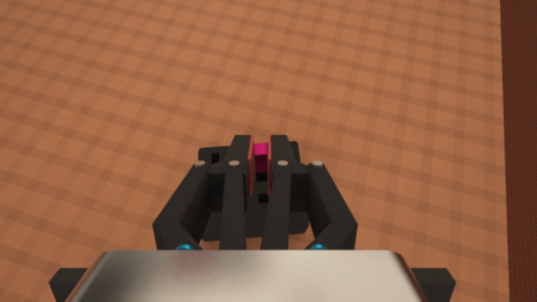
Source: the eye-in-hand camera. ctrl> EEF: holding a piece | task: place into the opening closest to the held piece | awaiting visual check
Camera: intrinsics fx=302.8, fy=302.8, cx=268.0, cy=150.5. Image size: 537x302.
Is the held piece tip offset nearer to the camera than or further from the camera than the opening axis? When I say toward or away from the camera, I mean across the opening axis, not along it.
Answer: Further
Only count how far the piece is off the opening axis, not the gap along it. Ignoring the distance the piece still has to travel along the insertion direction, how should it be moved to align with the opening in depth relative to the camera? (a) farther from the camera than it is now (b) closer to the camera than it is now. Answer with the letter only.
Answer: b
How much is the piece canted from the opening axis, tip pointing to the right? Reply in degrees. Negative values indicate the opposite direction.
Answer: 0
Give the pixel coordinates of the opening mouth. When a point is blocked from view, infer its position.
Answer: (261, 175)
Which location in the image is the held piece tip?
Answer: (261, 166)
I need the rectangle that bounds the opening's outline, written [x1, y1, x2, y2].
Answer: [255, 169, 268, 181]
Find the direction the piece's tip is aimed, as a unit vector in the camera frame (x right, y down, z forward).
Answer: [0.00, 0.43, 0.90]
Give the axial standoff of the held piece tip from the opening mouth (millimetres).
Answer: 10.2 mm
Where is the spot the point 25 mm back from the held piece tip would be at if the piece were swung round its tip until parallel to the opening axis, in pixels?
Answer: (260, 149)
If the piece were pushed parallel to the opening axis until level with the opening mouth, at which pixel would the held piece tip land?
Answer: (262, 172)
